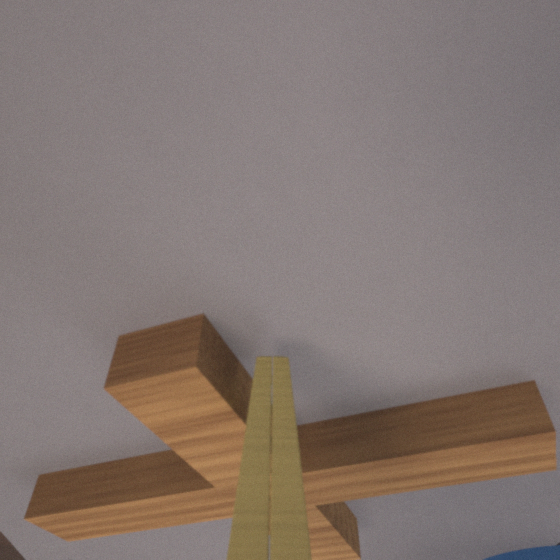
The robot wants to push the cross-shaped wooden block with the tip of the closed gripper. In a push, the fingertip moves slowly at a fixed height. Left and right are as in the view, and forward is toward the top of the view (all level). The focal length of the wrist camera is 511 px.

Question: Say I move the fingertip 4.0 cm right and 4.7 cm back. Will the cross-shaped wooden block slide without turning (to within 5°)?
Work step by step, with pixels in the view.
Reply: The push goes from [272, 372] to [407, 463].
In the view, it goes mostly right.
The center of mass is at [267, 472].
The push's line passes above the center of mass.
Pushing right, above the center of mass, turns it clockwise.
Answer: No

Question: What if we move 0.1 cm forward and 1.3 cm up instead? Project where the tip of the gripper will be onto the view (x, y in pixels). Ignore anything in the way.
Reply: [271, 422]

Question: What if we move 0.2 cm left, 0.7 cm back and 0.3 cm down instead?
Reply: [264, 379]
